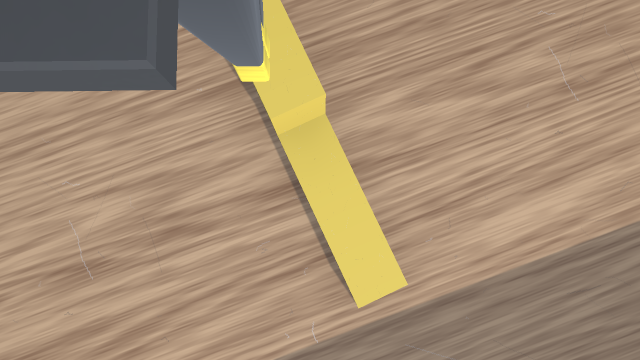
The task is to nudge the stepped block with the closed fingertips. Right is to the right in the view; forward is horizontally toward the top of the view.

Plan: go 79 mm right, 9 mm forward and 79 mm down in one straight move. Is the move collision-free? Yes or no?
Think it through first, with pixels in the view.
Path of the gripper's tip: [255, 60] to [434, 100]
Height above the table: 100 mm to 21 mm
Nothing is in the way.
Answer: Yes
